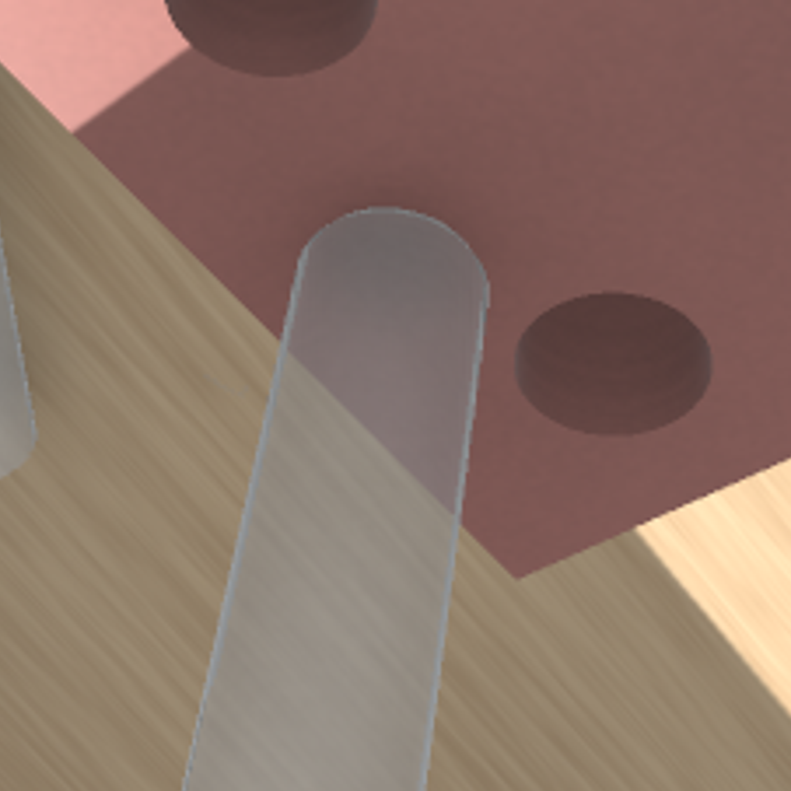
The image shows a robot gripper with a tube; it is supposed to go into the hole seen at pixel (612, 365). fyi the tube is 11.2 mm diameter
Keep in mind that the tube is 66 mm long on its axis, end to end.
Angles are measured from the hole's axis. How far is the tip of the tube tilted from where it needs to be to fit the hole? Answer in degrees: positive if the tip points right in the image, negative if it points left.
+4°
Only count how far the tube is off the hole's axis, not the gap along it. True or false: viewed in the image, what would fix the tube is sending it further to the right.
True
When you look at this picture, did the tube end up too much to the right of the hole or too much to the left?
left
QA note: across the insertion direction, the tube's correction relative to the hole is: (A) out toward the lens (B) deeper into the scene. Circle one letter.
B
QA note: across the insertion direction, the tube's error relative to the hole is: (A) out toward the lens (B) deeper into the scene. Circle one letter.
A
